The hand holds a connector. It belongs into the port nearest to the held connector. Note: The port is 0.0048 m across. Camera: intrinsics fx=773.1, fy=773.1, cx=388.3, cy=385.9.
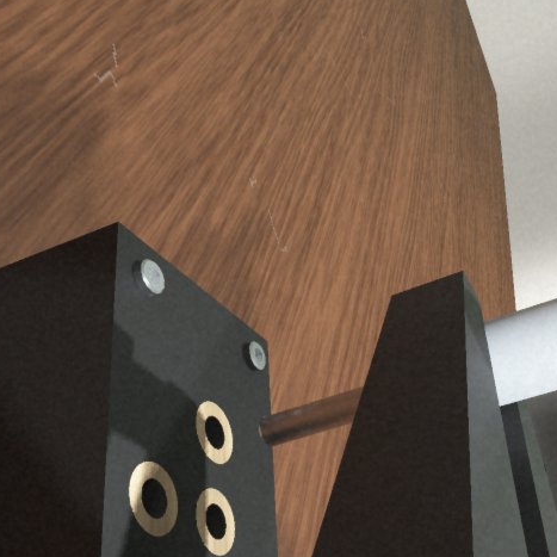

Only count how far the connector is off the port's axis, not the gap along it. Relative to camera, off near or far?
Near
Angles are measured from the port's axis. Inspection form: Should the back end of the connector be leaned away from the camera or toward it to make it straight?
The back end should be leaned 2° away from the camera.
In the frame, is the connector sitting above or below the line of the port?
Below
